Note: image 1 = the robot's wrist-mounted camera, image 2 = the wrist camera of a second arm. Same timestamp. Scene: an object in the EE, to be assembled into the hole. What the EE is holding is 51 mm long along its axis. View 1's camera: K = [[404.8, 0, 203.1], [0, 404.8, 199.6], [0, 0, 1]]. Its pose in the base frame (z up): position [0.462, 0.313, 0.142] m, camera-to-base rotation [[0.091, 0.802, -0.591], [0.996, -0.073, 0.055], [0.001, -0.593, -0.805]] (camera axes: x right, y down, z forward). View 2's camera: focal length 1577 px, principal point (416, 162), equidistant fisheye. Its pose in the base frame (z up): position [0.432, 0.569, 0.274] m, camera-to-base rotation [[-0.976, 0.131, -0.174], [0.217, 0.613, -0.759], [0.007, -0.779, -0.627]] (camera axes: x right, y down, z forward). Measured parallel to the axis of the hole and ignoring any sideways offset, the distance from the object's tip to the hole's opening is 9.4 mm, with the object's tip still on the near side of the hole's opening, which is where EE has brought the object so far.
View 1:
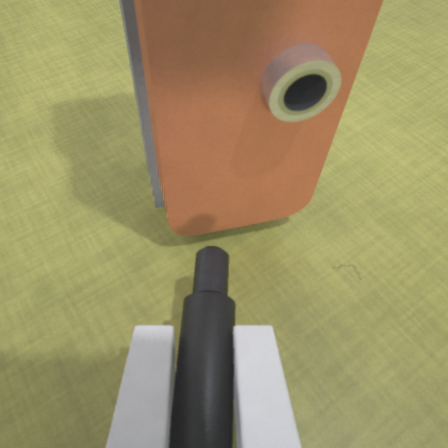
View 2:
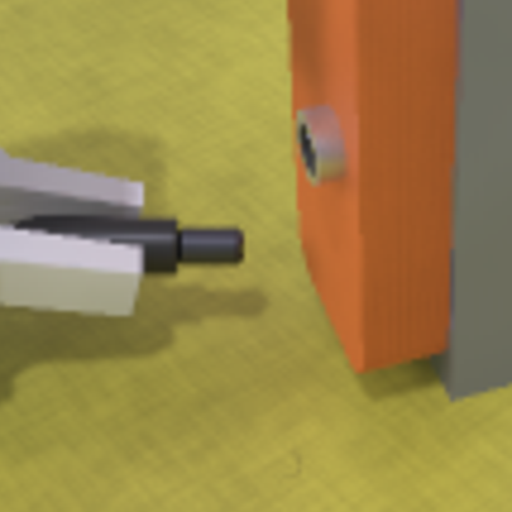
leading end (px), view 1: (212, 252)
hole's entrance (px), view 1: (305, 93)
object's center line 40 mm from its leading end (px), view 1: (201, 430)
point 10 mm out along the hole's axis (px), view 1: (325, 127)
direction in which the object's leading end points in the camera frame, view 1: [0.07, -0.77, 0.63]
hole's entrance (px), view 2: (306, 148)
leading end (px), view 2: (243, 246)
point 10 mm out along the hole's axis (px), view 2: (255, 159)
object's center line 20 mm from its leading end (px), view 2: (149, 245)
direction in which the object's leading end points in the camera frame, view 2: [1.00, 0.01, 0.08]
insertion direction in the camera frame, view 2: [0.94, -0.21, 0.28]
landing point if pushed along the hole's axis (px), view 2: (285, 236)
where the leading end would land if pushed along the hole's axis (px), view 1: (204, 221)

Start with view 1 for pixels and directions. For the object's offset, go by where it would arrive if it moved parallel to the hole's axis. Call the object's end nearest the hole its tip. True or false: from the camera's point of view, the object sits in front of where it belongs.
False

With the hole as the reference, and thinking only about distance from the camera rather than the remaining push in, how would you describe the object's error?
Further from the camera than the target

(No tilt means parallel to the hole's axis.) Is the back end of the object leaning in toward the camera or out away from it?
toward

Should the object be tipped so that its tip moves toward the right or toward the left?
Its tip should move toward the left.

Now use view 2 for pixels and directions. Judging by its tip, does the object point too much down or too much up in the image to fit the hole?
down

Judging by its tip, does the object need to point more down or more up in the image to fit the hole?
up
